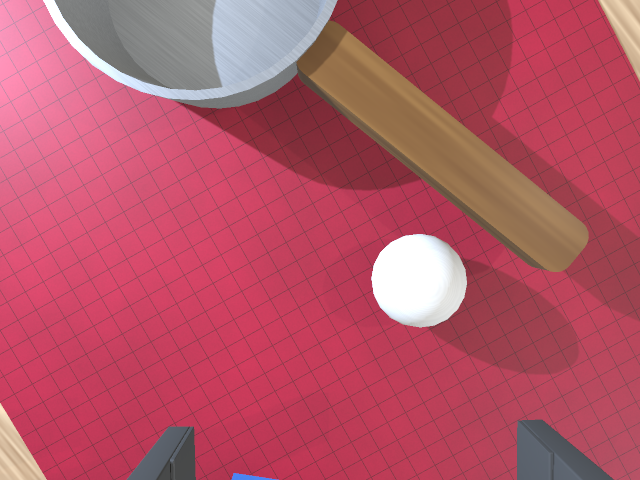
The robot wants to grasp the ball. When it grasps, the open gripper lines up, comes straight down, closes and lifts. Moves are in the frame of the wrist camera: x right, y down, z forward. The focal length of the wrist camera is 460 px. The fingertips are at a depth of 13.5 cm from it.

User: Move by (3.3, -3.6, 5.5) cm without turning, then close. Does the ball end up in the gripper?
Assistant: Yes

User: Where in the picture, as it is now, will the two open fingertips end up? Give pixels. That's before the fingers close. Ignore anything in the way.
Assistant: (311, 307) and (539, 303)

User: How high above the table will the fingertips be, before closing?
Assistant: 2.2 cm

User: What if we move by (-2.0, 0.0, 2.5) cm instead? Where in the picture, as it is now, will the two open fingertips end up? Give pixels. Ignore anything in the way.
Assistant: (157, 425) and (427, 419)
